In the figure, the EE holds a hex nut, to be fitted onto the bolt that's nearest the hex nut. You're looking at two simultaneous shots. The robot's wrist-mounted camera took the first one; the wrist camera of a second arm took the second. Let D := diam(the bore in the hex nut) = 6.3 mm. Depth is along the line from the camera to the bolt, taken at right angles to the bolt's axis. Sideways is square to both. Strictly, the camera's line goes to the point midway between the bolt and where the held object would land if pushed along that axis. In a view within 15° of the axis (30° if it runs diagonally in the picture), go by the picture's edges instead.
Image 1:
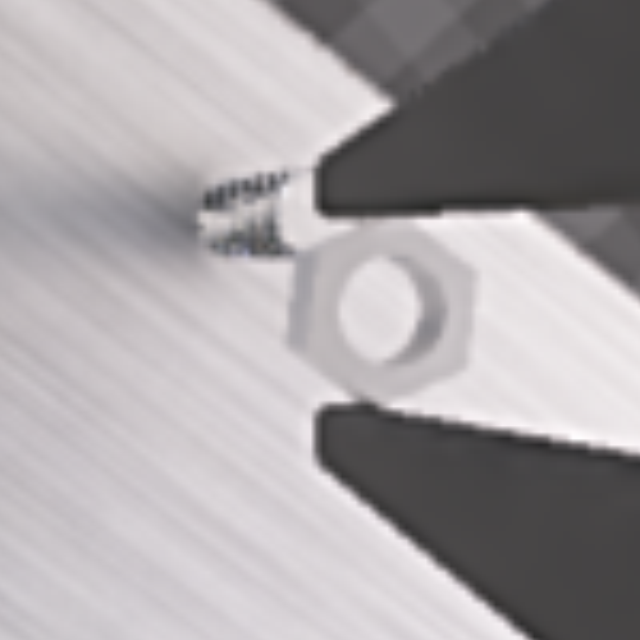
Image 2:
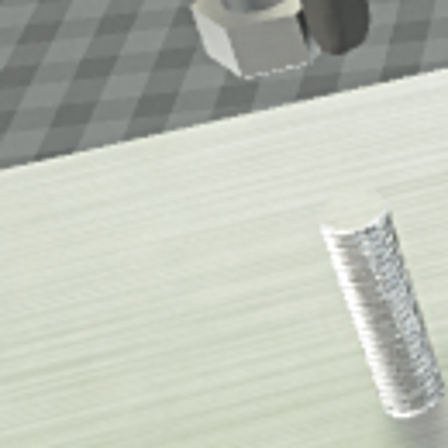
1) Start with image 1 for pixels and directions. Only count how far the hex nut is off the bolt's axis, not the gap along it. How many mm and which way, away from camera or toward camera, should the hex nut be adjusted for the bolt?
1 mm away from the camera.
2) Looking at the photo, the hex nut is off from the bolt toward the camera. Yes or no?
Yes
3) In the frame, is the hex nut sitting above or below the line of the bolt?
Below
